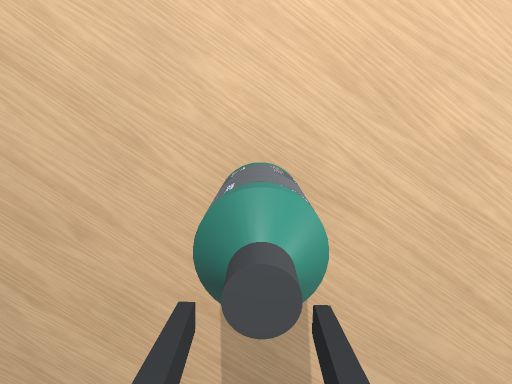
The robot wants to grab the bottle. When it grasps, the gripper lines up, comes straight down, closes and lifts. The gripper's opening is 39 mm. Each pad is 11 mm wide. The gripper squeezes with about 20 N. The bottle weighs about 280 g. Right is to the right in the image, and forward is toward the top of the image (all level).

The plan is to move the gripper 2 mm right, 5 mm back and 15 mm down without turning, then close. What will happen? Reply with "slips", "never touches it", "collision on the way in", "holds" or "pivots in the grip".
holds

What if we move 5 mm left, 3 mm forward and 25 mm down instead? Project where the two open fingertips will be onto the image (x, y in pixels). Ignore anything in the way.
[192, 274] and [289, 276]

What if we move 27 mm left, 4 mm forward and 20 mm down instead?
[135, 278] and [235, 280]

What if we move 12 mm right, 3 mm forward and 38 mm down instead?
[238, 261] and [327, 263]

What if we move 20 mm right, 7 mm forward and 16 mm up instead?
[256, 323] and [393, 326]
